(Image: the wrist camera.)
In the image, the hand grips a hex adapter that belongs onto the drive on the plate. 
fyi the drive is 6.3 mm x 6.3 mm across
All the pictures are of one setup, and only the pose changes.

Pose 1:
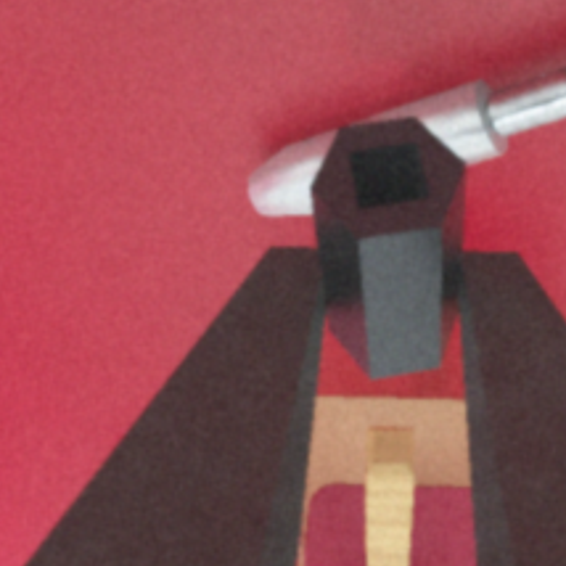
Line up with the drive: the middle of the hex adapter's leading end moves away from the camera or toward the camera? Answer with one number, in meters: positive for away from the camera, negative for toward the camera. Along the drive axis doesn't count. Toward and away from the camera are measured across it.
-0.0026
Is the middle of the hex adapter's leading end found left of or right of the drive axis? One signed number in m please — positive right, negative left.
+0.0002
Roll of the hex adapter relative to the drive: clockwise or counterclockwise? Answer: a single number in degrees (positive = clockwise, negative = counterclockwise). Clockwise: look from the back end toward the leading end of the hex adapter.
-11
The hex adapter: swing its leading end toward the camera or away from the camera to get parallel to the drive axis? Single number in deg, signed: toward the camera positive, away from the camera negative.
0
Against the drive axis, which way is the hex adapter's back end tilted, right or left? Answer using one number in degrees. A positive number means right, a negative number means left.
-2
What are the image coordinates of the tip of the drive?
[390, 447]
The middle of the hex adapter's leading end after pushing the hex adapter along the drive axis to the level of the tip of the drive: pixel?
[392, 427]

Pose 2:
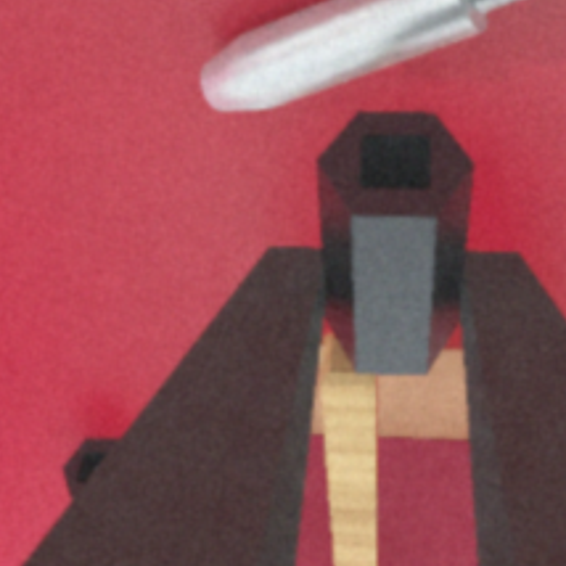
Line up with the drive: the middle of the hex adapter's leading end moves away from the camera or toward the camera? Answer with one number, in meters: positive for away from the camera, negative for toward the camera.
-0.0010
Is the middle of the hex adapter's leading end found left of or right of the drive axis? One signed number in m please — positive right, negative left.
+0.0050
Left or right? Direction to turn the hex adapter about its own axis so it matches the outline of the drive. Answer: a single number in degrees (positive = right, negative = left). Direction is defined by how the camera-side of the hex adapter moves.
-1
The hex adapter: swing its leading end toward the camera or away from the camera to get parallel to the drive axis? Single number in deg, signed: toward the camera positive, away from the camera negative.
-3
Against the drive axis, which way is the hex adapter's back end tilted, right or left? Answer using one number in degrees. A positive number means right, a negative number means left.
0
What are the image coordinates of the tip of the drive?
[349, 355]
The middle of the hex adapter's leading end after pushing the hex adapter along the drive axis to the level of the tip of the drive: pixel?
[392, 347]

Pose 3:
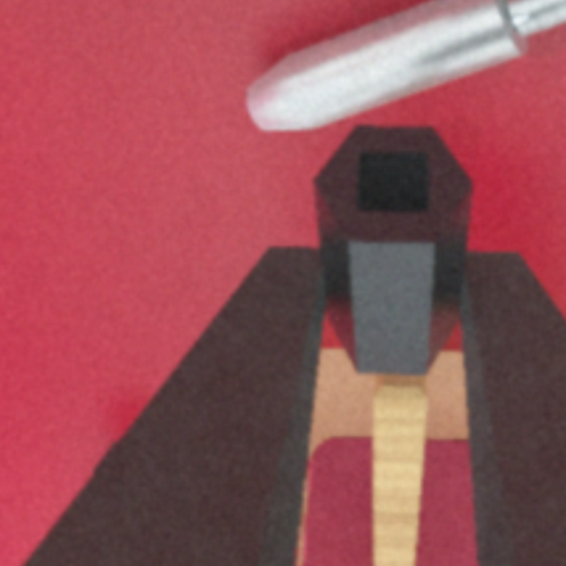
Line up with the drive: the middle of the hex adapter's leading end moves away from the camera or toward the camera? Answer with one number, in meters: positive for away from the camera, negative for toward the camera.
-0.0007
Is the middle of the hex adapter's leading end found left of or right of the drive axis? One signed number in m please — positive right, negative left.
-0.0011
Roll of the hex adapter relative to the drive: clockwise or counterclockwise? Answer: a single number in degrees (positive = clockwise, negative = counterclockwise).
0
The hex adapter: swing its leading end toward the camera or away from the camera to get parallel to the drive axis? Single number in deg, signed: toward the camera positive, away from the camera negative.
+2
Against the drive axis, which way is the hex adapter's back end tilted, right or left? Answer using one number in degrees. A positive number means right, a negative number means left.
-1
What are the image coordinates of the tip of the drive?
[401, 369]
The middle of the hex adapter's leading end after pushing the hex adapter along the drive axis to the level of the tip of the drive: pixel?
[392, 363]

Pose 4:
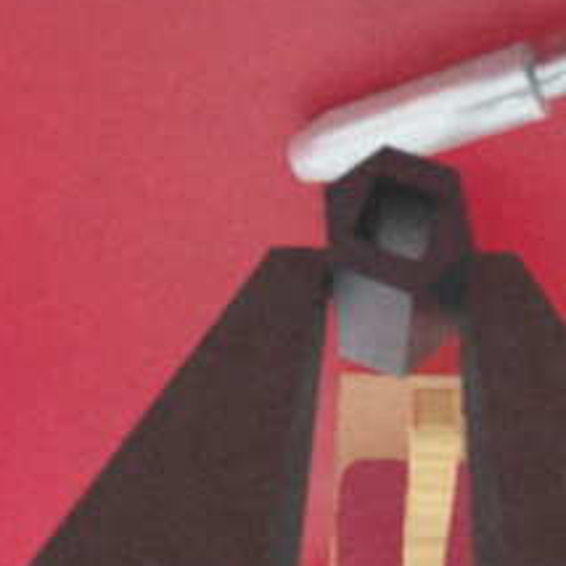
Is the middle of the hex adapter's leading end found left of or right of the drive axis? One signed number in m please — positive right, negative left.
-0.0062
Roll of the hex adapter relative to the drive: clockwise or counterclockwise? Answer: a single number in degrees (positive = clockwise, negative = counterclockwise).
+19
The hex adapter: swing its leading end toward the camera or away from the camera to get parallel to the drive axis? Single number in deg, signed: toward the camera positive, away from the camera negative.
+11
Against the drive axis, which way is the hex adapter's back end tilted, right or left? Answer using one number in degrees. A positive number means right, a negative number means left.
+1
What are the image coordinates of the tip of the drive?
[436, 408]
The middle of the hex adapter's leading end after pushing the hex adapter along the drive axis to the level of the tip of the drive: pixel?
[389, 405]

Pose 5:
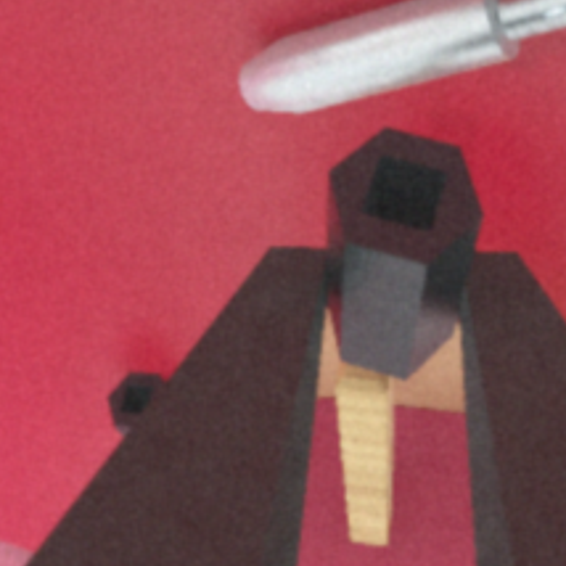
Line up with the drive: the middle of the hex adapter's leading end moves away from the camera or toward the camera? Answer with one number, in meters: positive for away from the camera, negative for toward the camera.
-0.0004
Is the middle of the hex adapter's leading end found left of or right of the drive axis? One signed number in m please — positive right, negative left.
+0.0030
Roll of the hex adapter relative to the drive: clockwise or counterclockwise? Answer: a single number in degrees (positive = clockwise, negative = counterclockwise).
+9
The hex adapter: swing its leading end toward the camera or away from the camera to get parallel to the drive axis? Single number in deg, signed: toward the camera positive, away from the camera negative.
+1
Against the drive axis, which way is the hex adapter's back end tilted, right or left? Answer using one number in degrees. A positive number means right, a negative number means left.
+3
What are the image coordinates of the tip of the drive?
[364, 362]
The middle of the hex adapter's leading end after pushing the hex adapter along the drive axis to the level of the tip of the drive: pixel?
[389, 358]

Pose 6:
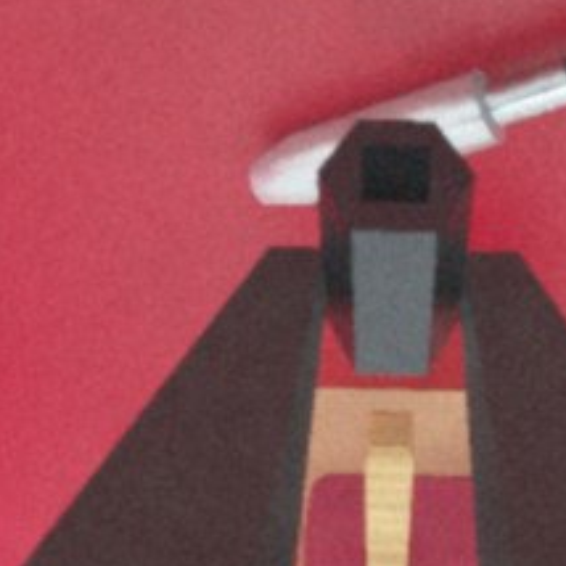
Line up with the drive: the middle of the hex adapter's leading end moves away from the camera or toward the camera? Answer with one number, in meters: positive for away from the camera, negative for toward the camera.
0.0000
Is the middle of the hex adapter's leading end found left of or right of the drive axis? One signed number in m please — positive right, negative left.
0.0000
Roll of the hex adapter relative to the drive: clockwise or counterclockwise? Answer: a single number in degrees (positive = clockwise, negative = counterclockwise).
0
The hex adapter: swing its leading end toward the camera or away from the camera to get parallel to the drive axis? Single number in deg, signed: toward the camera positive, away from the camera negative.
0
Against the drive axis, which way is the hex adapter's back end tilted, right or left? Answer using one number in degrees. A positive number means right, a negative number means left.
0
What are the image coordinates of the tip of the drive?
[389, 430]
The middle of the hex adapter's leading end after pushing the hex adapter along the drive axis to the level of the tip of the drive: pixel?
[389, 430]

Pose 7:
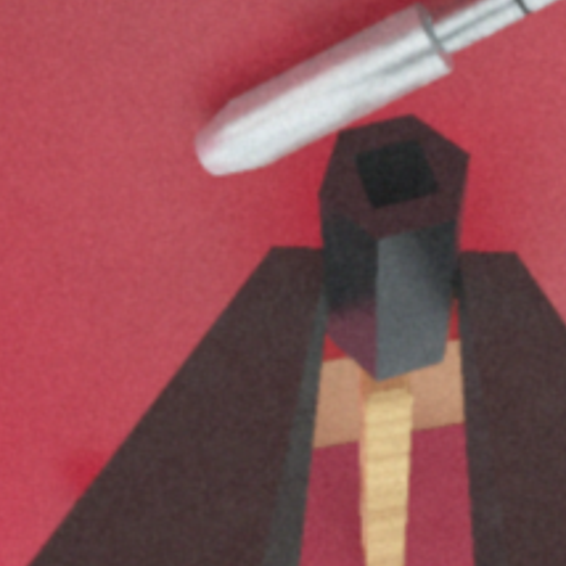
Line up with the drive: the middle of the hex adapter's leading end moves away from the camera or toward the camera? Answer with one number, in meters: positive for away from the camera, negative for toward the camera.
+0.0038
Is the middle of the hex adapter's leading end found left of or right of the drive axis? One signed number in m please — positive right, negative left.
+0.0008
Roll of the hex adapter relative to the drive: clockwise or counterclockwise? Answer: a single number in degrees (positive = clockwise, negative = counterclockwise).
-8
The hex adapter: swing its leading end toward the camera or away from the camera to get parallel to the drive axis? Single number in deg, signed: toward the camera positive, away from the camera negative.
0
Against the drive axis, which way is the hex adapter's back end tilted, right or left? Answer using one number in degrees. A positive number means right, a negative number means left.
0
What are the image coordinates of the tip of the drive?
[384, 375]
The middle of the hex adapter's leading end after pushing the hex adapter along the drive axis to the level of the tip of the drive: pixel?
[390, 403]
